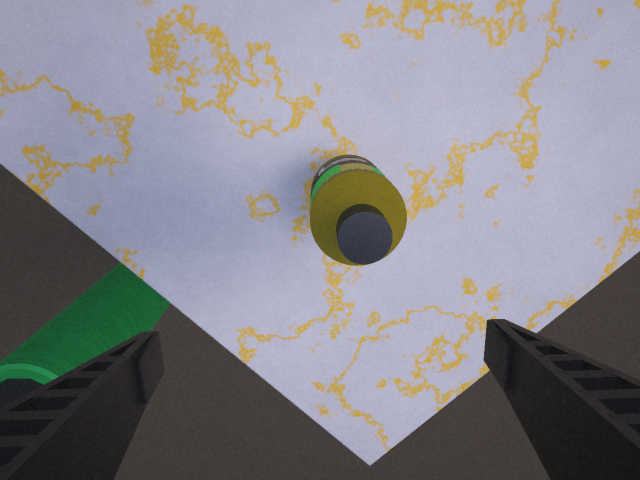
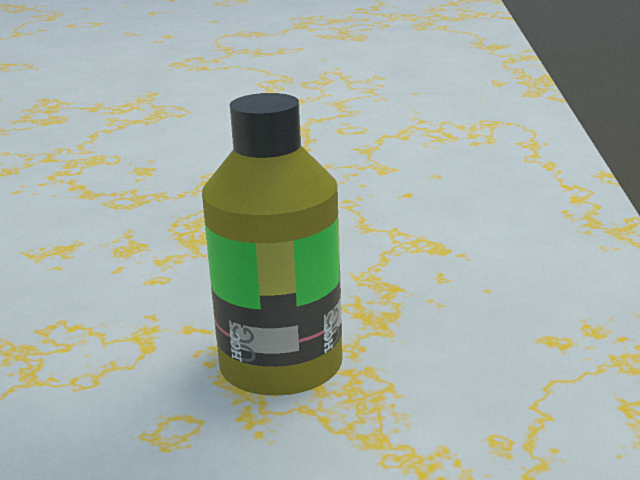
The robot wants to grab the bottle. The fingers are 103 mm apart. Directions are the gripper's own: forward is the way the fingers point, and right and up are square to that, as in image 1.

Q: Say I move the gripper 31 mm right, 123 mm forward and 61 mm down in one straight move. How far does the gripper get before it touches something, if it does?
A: All the way

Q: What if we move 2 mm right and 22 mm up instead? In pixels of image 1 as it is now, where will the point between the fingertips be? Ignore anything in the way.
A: [326, 281]

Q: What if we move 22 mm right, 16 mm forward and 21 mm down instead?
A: [383, 371]

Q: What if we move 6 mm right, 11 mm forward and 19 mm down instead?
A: [341, 375]

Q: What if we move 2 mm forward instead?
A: [323, 342]

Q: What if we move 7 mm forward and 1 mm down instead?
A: [323, 338]

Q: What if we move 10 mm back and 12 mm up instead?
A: [322, 328]

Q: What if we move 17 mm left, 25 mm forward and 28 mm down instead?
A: [280, 378]

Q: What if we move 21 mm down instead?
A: [325, 401]
